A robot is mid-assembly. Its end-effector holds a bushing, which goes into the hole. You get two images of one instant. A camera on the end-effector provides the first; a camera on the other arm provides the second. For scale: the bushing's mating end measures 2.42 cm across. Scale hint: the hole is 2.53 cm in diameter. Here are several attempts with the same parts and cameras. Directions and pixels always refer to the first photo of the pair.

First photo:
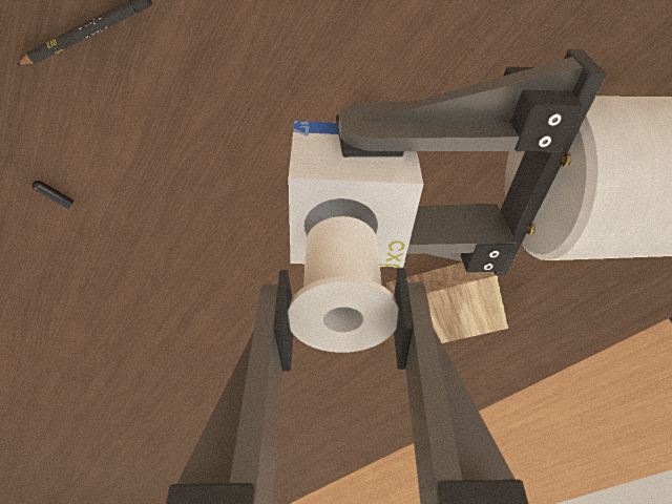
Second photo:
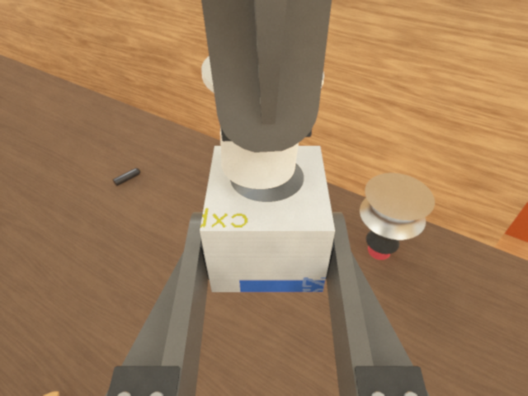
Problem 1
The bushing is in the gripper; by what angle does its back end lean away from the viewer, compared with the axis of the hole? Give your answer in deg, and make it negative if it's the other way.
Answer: -3
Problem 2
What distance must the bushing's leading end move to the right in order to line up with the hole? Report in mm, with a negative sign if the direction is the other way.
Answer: 0
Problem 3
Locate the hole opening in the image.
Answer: (341, 226)
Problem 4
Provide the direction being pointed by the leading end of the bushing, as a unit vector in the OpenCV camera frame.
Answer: [-0.02, -0.70, 0.71]
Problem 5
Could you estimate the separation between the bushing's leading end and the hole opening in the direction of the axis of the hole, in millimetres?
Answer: 5 mm

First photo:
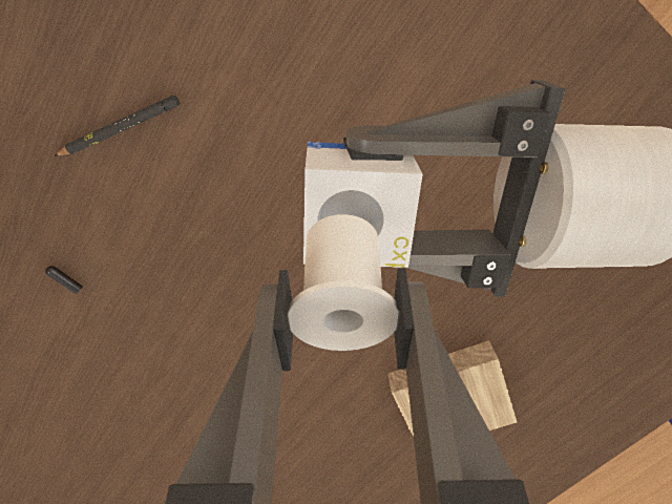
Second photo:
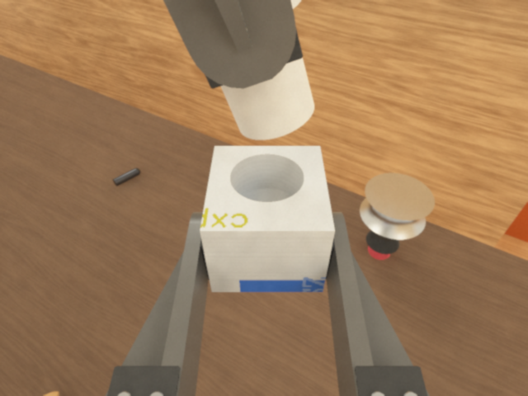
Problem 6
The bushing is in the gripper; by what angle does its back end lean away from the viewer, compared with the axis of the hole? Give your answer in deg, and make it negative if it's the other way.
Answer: 17
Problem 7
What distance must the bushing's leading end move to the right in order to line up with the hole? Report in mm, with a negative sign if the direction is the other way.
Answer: 4
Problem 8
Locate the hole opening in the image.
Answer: (350, 221)
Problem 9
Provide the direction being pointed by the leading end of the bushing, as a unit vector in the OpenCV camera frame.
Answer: [-0.01, -0.75, 0.66]
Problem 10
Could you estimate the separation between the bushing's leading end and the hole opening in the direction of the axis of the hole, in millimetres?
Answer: 21 mm

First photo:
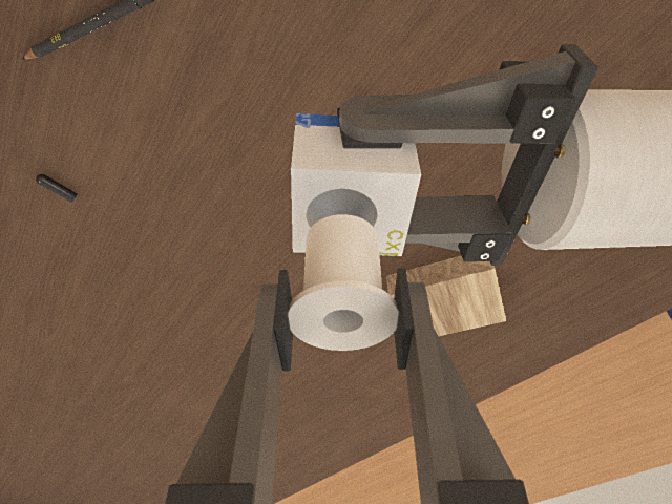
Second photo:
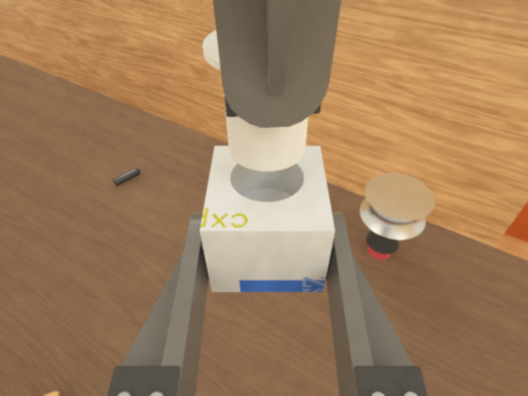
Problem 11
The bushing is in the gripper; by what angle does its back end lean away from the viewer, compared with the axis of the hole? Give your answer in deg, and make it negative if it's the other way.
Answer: 0
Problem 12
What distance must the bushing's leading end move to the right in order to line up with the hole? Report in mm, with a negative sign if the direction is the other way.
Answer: 0
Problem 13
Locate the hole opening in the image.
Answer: (341, 216)
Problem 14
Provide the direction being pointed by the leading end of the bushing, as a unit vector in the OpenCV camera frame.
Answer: [-0.01, -0.75, 0.66]
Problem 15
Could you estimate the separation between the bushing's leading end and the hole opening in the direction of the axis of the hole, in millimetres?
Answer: 12 mm
